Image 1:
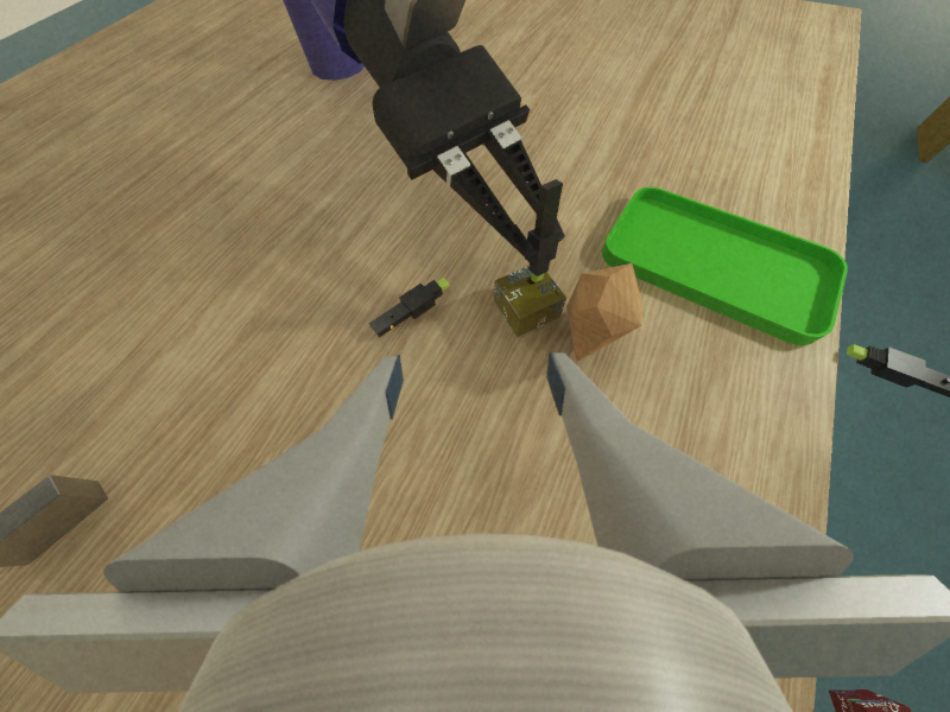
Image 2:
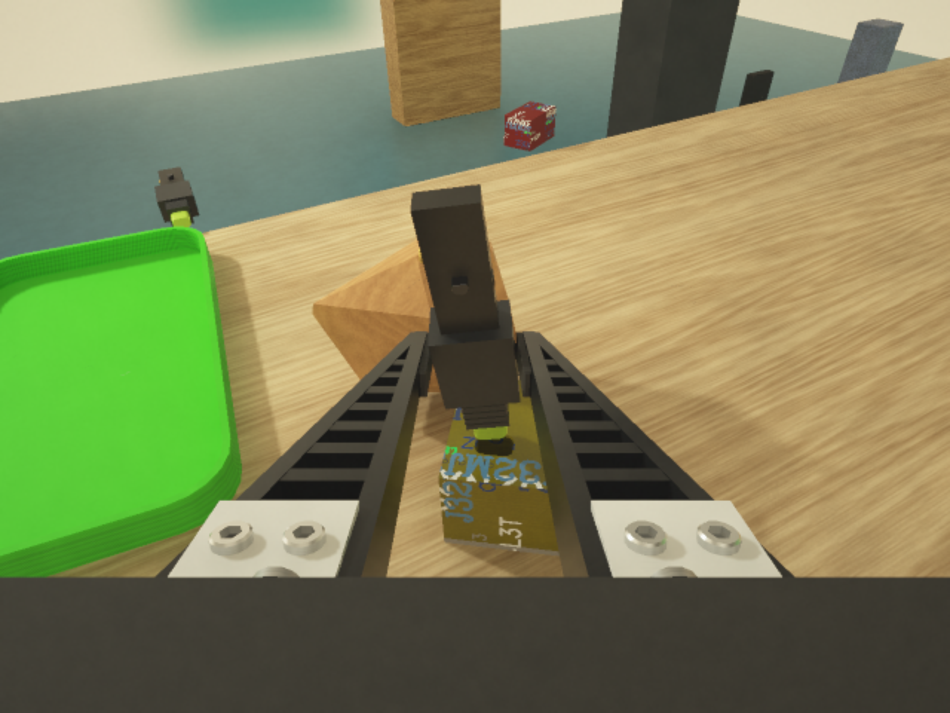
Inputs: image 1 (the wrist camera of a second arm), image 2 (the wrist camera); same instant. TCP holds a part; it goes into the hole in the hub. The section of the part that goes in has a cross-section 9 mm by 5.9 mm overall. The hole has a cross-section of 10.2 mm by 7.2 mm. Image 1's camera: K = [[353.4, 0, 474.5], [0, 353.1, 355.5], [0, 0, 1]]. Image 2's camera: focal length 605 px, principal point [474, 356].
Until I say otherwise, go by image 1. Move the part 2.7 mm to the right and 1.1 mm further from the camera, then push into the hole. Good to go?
Not yet. That move goes the wrong way. Tilt the part's top 10° nearer to the camera, pivoting on its tip. Roll it 8° clockwise, as seen from its top. Move the part 2.7 mm to the left and 1.1 mm further from the camera. Then slide it straight in.
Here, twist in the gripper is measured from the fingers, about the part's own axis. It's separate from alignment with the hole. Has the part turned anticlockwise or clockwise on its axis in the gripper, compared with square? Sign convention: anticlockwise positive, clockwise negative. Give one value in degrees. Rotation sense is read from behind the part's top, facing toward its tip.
0
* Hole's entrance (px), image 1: [533, 279]
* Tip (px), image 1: [537, 278]
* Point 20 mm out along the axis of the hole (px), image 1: [536, 262]
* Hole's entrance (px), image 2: [494, 444]
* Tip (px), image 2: [490, 430]
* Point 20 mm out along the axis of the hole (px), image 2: [494, 391]
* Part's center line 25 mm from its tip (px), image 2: [479, 372]
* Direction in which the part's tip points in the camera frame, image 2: [0.13, 0.67, 0.73]
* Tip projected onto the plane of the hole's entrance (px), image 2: [490, 437]
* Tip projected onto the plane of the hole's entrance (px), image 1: [536, 280]
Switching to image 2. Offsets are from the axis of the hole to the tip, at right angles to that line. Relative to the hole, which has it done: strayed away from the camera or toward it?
away
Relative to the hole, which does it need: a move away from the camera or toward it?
toward
